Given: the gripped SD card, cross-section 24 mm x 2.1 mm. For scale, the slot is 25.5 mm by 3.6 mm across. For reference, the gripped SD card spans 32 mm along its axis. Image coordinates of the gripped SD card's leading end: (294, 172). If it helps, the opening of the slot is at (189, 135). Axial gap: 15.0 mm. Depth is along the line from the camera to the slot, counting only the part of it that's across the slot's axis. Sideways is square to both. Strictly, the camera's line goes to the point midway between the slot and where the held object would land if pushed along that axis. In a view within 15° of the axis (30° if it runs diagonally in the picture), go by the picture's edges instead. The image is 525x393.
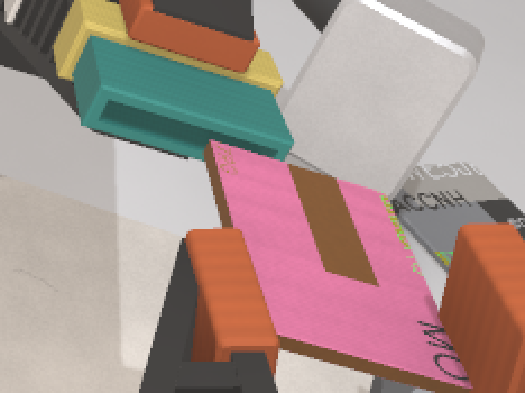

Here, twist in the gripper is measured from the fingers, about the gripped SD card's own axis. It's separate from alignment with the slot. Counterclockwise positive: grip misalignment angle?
-20°
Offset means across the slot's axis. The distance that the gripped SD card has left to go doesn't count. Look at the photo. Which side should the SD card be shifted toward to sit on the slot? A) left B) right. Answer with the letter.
A
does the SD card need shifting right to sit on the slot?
no
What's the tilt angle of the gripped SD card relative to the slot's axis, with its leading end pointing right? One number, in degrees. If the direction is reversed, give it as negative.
2
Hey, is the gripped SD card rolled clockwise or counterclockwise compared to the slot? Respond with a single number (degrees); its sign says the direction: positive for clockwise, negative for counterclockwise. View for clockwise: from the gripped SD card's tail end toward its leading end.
0
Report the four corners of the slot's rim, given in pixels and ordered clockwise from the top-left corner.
(108, 99), (278, 150), (267, 170), (97, 120)
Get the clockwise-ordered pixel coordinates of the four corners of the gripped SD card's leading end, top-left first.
(209, 138), (385, 192), (377, 204), (202, 151)
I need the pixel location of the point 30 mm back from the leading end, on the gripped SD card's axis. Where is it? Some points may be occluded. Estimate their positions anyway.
(358, 351)
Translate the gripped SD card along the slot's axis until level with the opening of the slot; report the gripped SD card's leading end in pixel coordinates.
(266, 106)
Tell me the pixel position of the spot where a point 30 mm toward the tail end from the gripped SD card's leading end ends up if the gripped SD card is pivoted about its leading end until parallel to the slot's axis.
(370, 346)
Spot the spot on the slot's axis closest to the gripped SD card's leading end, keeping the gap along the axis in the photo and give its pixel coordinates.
(210, 203)
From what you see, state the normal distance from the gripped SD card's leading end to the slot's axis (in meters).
0.0110 m
